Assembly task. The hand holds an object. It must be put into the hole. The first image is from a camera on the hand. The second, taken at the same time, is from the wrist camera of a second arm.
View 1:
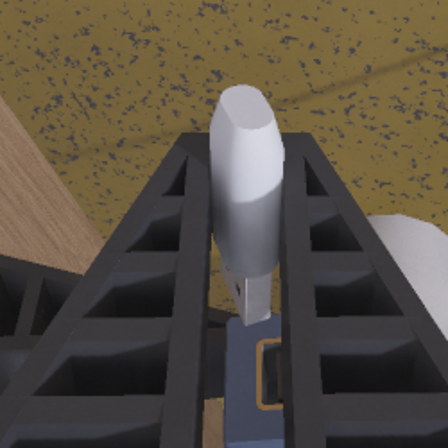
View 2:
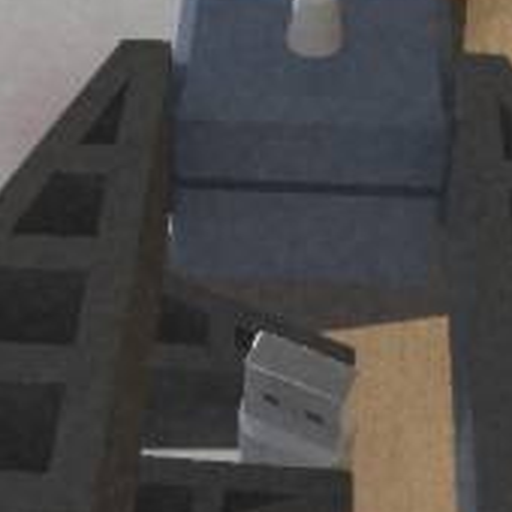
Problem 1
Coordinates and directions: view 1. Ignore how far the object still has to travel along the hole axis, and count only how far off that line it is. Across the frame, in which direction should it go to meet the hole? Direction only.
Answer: right
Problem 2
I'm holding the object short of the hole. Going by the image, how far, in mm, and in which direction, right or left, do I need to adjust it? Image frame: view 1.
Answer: 3 mm, right
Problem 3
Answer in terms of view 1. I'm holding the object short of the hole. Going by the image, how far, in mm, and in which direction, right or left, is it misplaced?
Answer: 3 mm, left
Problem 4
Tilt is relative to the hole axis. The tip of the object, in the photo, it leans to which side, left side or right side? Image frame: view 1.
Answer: left
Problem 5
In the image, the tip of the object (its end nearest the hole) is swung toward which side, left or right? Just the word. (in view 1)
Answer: left
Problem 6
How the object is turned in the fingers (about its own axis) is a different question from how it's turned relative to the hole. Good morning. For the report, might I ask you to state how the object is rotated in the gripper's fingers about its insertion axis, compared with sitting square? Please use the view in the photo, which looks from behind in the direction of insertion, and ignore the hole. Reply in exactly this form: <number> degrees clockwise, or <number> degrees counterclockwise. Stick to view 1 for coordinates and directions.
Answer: 21 degrees counterclockwise
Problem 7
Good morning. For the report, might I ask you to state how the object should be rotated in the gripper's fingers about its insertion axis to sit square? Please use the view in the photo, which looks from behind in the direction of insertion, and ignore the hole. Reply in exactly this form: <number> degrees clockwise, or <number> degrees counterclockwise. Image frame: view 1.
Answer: 21 degrees clockwise
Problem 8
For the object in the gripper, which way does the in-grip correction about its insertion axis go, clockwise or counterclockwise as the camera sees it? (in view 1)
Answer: clockwise
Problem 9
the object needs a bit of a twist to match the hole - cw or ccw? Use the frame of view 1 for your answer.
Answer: cw
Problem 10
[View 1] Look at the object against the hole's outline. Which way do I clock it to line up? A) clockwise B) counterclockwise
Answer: A
